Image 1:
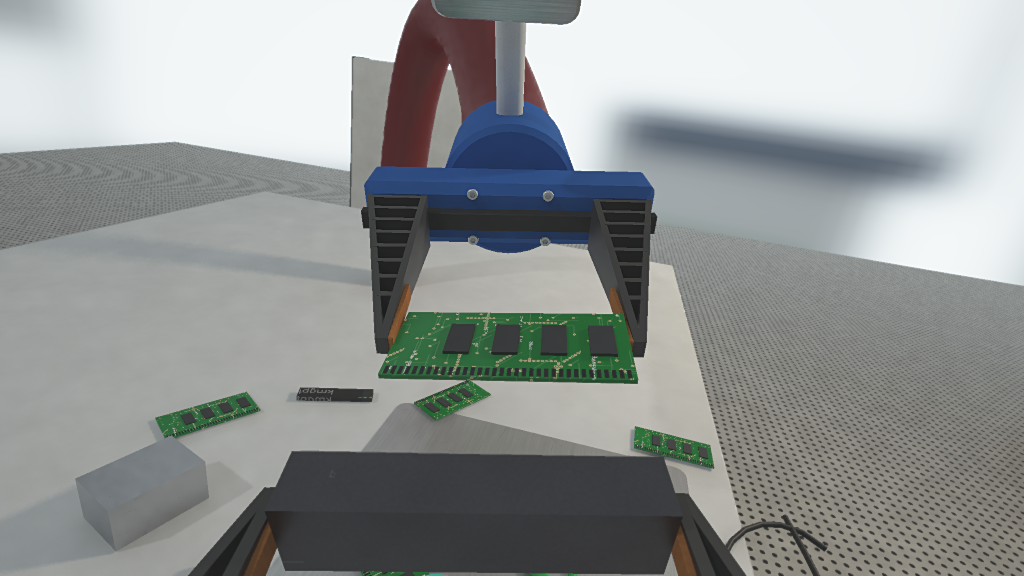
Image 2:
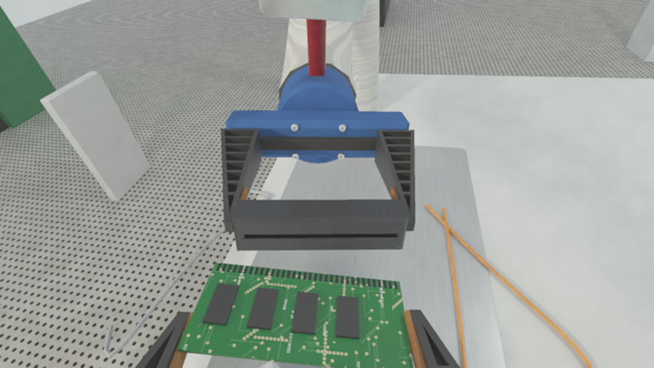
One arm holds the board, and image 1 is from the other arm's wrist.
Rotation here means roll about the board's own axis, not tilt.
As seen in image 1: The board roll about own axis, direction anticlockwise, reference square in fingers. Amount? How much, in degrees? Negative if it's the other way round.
3
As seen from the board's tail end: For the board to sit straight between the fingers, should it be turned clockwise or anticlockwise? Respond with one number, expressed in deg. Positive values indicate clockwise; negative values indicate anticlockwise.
-3
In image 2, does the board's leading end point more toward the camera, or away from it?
away
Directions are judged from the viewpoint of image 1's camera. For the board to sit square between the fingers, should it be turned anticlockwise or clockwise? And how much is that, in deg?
3° clockwise
